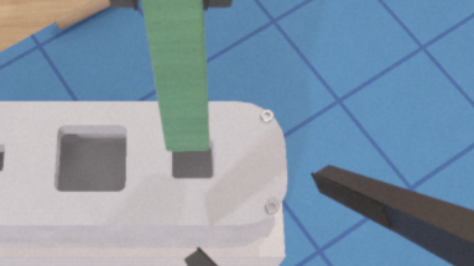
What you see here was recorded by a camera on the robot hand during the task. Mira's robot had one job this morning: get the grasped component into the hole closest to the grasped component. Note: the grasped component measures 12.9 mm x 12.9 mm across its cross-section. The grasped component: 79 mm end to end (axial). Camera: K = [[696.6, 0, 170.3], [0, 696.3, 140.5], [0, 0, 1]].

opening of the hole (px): [192, 157]
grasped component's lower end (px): [187, 131]
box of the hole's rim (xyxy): [171, 138, 213, 177]
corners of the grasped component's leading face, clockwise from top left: [165, 113], [208, 112], [209, 150], [165, 151]
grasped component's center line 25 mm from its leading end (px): [182, 84]
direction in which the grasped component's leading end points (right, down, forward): [0.07, 0.48, 0.87]
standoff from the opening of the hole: 20 mm
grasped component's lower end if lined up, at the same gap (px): [194, 134]
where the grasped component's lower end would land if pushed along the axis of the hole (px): [186, 155]

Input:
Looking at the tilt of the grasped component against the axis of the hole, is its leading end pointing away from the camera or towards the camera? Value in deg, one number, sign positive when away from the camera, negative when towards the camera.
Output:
-7

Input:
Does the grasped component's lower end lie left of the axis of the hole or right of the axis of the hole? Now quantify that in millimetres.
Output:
2 mm left

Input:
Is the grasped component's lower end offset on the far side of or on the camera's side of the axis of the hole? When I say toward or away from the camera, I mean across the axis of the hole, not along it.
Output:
far side

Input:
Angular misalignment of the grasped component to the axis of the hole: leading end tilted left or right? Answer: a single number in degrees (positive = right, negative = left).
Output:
5

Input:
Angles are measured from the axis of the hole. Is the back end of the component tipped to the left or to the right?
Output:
left
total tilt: 9°
